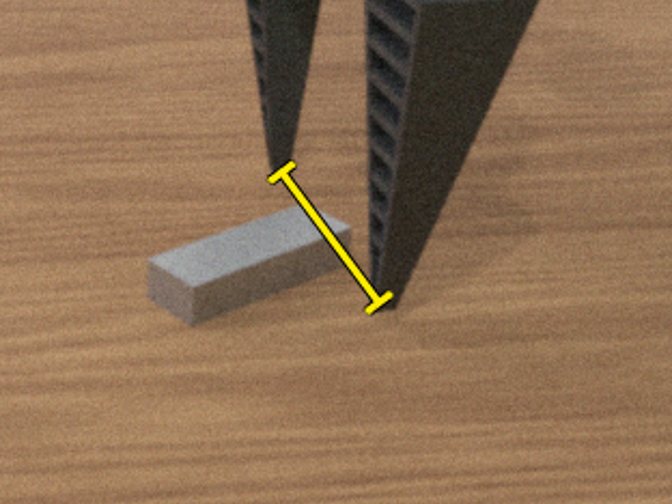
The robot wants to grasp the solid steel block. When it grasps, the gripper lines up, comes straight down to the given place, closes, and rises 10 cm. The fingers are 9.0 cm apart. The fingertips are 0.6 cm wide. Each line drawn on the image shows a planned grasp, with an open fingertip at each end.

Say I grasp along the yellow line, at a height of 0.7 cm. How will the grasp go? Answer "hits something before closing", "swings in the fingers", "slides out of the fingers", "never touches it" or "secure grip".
slides out of the fingers
